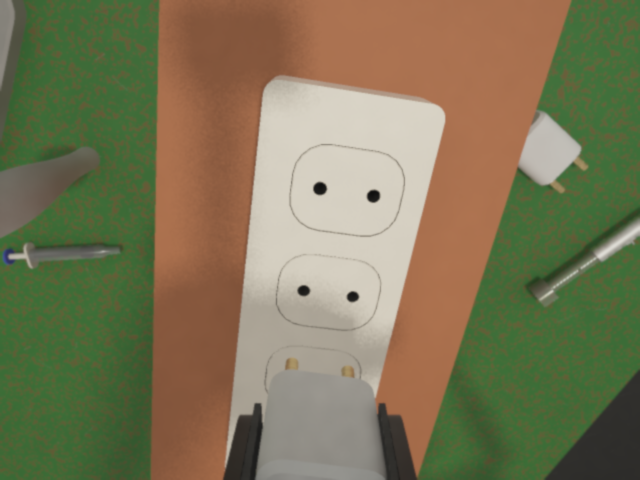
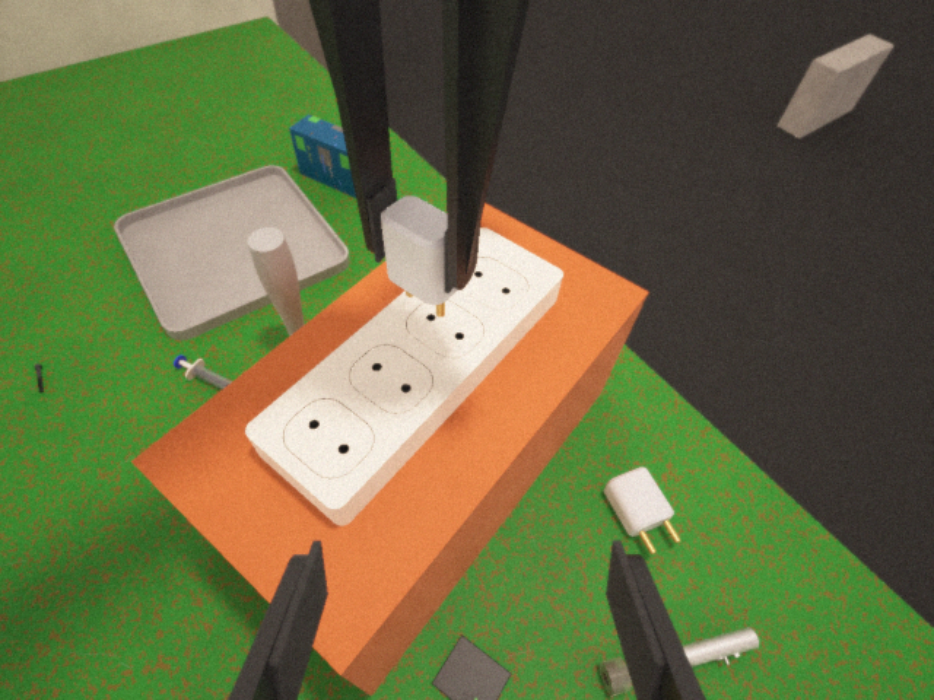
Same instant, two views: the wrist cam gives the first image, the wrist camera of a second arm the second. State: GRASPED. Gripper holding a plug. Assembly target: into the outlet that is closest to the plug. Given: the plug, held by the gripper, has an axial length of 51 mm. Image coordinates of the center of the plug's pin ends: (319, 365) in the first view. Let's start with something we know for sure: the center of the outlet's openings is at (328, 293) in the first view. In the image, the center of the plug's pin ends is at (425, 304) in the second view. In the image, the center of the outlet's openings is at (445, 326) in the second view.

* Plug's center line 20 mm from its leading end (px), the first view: (319, 408)
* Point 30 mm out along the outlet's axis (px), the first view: (332, 339)
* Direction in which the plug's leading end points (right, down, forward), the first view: [0.00, -0.38, 0.92]
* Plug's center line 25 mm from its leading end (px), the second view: (423, 266)
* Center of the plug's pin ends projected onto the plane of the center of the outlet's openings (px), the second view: (426, 339)
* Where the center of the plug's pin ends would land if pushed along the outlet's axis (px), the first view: (318, 321)
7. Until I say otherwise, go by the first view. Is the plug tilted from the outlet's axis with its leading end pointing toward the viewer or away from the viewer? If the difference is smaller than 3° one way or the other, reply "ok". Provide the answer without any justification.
ok
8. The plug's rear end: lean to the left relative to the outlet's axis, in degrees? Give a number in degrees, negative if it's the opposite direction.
1
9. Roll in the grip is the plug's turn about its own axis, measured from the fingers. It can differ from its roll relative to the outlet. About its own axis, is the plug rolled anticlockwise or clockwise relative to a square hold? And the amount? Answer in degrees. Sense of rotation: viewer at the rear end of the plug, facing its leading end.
10° clockwise
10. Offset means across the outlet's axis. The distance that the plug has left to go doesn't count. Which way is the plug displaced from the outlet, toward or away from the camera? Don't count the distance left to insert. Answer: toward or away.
away
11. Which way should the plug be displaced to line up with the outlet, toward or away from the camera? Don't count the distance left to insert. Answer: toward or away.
toward
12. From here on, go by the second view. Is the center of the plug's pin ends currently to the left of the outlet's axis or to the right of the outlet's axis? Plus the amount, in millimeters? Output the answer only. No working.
9.7 mm left
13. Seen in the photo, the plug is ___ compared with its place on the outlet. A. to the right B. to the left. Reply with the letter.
B
